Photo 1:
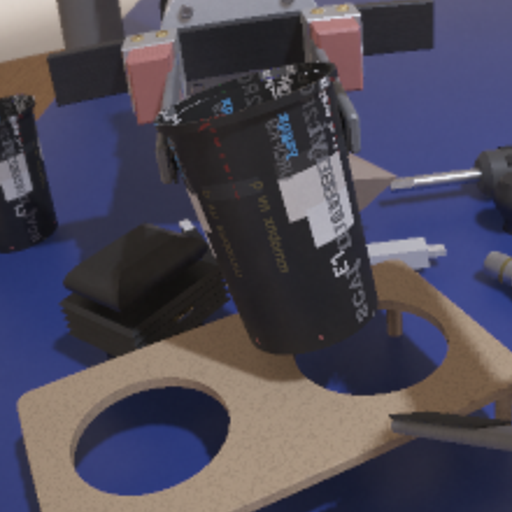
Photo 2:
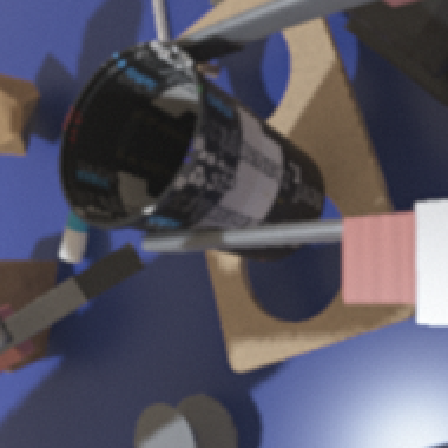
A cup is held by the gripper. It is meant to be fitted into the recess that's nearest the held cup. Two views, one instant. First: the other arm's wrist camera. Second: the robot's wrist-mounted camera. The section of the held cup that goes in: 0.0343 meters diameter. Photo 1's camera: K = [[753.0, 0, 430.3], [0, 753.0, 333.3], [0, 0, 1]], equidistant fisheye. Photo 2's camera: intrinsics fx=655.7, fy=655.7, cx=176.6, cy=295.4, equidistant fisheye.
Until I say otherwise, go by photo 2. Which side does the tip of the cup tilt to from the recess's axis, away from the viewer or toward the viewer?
Away

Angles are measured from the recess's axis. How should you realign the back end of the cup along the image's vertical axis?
Tilt it down

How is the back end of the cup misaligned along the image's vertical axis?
Tilted up

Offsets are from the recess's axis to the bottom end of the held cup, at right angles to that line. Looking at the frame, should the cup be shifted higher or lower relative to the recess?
Lower

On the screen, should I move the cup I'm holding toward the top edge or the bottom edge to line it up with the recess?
bottom

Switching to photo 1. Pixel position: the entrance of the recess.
(370, 343)

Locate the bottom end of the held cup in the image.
(313, 316)

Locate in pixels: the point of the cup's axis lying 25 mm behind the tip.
(285, 228)

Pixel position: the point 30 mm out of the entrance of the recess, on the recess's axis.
(362, 245)

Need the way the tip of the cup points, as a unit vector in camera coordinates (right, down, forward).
[0.20, 0.83, 0.52]

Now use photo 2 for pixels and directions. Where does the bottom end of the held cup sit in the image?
(271, 202)

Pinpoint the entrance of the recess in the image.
(290, 253)

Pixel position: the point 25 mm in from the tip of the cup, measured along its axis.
(219, 176)

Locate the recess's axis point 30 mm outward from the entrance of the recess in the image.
(220, 248)

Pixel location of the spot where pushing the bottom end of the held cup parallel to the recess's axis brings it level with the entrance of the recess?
(294, 206)

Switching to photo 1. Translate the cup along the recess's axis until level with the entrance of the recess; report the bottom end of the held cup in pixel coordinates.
(317, 349)
